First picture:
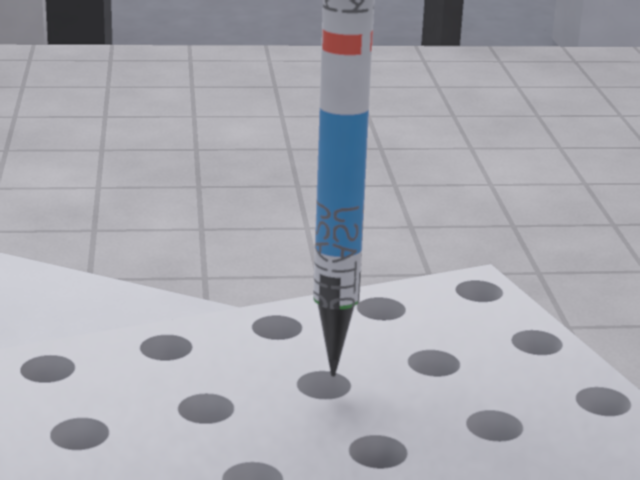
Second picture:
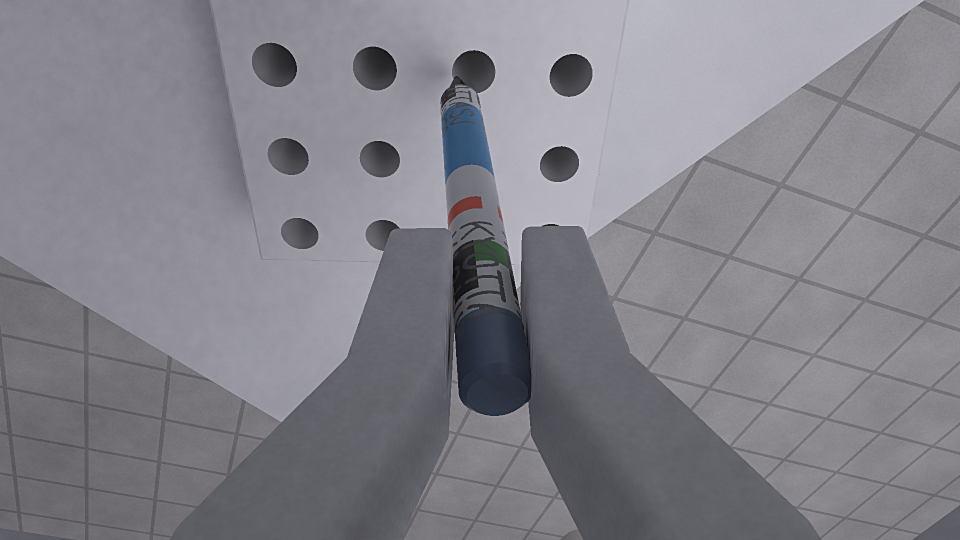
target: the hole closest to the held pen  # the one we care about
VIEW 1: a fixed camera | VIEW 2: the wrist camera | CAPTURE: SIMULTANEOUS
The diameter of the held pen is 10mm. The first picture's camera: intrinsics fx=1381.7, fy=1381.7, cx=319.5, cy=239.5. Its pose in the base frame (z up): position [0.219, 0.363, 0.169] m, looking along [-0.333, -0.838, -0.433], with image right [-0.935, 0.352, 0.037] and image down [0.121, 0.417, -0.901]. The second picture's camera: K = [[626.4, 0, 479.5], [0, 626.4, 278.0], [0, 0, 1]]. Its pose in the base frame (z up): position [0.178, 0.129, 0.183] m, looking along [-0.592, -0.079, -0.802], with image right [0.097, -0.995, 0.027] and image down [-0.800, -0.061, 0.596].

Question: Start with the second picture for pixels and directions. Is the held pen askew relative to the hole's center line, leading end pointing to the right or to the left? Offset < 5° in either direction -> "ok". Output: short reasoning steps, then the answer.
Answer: Leading end at (456,77)
50 mm back along its center line: (467,161)
If it were straight, that would be at (455,158)
The difference has a component of 11.4 px to the right
At about 4.75 px/mm, that's 11.4 / 4.75 = 2.4 mm
Its tail end leans asin(2.4 / 50) = 3° that way, so its leading end points to the left
Answer: ok
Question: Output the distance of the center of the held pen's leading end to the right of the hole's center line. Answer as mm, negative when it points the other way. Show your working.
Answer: Leading end at (456,77), hole at (473,72)
Gap along the axis ≈ 5.1 mm
Pushed straight in, it lands at (456,71)
Its miss has a component of 17.0 px to the left
Scale that way ≈ 3.56 px/mm
Offset = 17.0 / 3.56 = 4.8 mm
Answer: -4.8
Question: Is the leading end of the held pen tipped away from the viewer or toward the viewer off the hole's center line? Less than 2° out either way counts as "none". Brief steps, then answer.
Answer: If it were straight, the held pen would be seen about 19° from end-on
It's seen about 20° from end-on
Its tail end leans 20 - 19 = 1° away from the viewer, so its leading end points toward the viewer
Answer: none
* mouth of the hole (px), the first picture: (323,384)
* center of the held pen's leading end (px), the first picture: (333,375)
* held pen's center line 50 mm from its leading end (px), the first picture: (342,158)
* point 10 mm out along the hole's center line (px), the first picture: (325,345)
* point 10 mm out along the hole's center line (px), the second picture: (474,84)
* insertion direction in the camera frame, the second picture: [-0.03, -0.60, 0.80]
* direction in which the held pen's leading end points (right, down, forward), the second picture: [-0.08, -0.61, 0.79]
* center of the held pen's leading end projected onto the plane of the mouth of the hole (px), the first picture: (332,395)
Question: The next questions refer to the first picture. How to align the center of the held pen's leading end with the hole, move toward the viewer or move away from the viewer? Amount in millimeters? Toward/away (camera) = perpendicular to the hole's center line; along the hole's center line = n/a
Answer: away, 4.4 mm
